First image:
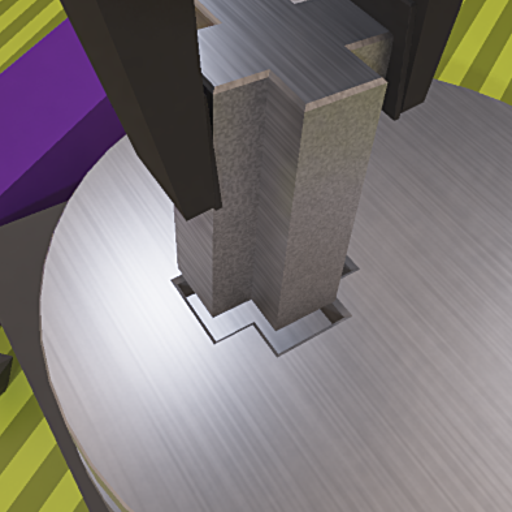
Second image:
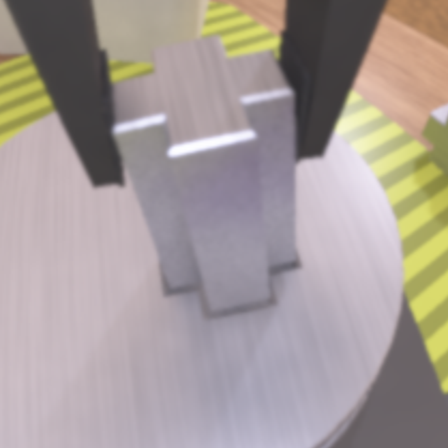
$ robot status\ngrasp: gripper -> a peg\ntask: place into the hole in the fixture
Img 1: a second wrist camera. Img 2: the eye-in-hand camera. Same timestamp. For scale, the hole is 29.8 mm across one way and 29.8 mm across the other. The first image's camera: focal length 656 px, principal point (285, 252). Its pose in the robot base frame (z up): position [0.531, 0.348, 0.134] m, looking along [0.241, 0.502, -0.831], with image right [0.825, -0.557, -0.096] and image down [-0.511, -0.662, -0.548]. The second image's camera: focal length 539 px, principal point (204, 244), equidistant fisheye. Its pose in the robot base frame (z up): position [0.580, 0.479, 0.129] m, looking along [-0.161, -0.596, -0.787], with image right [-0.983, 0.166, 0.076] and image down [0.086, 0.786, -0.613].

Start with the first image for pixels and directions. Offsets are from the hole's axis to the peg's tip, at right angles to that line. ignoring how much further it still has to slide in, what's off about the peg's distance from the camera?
it's too far
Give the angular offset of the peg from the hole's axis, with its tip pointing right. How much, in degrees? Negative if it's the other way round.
-1
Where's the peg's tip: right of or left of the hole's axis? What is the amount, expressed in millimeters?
left, 0.9 mm
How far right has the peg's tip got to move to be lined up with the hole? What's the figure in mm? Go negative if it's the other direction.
0.9
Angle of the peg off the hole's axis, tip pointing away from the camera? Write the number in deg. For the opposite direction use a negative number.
-1
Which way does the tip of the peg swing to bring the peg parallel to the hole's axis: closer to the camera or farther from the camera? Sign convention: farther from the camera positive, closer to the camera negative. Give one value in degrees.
1
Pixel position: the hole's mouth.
(266, 274)
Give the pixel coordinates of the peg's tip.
(262, 263)
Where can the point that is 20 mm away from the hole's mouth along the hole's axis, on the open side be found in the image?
(271, 198)
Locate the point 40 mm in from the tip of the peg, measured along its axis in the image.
(278, 79)
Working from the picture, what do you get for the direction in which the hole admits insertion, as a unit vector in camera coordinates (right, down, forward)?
[-0.06, 0.64, 0.77]
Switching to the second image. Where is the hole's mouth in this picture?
(226, 253)
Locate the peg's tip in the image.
(228, 252)
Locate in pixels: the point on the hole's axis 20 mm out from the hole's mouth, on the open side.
(218, 196)
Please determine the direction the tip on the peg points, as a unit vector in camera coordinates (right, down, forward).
[0.14, 0.58, 0.80]
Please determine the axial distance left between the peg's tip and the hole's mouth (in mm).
2.0 mm
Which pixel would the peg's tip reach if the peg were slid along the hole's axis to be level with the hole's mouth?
(228, 257)
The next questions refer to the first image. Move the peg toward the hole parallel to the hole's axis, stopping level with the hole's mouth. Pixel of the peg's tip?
(261, 270)
